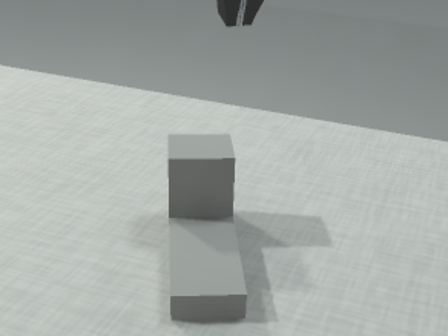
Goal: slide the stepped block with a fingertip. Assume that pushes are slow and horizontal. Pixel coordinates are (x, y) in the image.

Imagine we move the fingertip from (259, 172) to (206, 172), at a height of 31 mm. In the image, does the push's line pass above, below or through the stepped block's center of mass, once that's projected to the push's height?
Above it

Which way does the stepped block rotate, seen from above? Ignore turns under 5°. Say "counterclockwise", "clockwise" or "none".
counterclockwise
